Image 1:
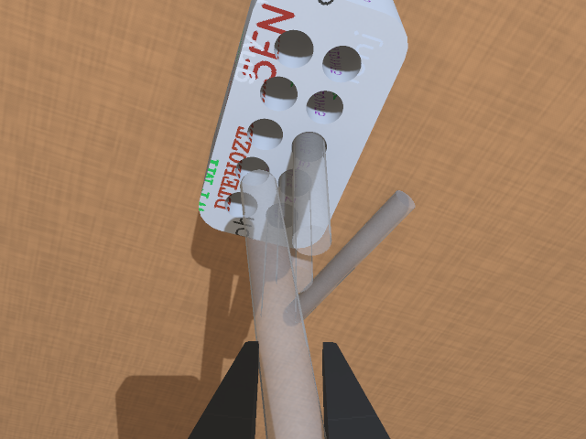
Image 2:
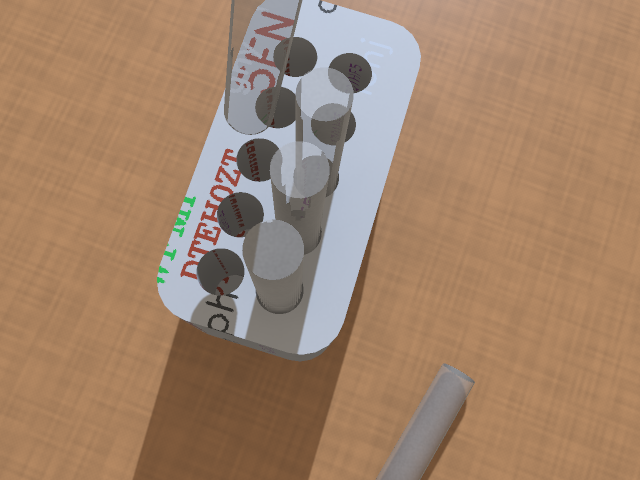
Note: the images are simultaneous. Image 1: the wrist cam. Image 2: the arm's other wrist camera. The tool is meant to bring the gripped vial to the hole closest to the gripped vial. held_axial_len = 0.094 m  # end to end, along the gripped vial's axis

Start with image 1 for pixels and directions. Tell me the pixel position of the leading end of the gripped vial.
(258,183)

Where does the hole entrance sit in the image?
(265,134)

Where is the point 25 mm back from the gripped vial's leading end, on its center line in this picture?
(265,233)

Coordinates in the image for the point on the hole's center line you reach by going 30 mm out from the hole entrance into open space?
(260,183)

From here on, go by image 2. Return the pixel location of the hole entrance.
(259,159)

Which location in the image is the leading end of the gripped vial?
(248,113)

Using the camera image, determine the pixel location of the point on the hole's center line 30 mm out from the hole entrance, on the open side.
(252,115)

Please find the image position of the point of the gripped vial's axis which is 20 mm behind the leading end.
(255,70)

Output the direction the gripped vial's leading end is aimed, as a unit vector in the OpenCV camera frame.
[-0.17, 0.24, 0.96]

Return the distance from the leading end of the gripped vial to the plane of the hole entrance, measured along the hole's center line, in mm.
31

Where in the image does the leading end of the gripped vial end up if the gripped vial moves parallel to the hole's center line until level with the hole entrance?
(256,159)

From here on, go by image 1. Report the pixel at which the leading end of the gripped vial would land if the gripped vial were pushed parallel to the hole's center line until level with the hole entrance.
(262,134)

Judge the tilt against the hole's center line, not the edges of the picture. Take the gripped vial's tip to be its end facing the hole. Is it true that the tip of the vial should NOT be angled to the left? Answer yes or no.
yes

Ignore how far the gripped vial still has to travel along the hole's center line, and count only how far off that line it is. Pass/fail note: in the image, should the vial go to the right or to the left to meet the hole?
To the right

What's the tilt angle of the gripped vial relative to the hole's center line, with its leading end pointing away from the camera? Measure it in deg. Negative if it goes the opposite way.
+2

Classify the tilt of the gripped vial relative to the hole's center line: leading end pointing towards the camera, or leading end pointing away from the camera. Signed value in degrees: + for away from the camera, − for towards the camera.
+2
